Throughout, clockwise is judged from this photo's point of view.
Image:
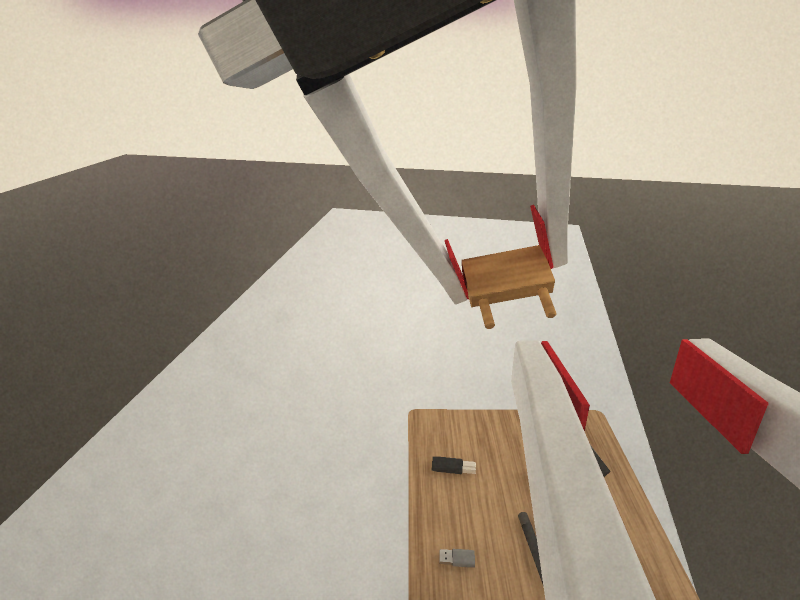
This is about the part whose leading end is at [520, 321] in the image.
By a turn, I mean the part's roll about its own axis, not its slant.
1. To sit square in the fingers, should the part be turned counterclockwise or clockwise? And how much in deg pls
12 degrees counterclockwise
